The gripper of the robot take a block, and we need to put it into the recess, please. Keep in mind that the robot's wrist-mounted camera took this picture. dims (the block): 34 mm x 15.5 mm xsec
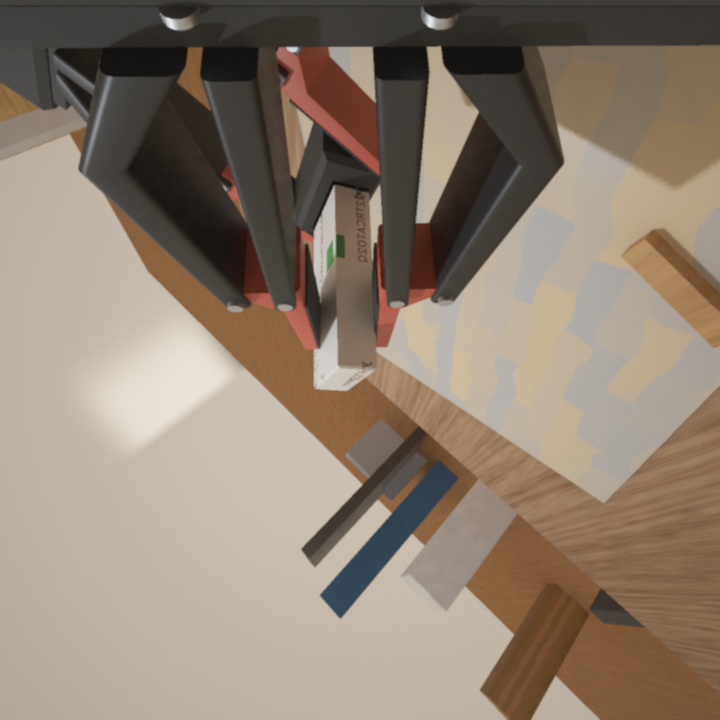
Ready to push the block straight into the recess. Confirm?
Yes. It's lined up and straight, so slide it straight in.
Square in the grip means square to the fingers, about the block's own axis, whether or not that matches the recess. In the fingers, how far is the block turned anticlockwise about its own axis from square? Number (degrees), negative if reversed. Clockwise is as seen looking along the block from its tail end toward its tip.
-20.8
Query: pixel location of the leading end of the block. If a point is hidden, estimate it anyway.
(339, 211)
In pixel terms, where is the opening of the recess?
(338, 210)
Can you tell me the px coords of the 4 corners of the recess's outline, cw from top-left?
(332, 180), (369, 189), (344, 235), (311, 228)
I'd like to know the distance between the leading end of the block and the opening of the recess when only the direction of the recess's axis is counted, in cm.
0.11
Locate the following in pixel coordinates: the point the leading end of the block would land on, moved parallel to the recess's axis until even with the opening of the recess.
(339, 209)
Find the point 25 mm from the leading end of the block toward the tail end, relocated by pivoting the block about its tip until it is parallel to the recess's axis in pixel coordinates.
(340, 259)
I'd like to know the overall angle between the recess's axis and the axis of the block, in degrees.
0.1
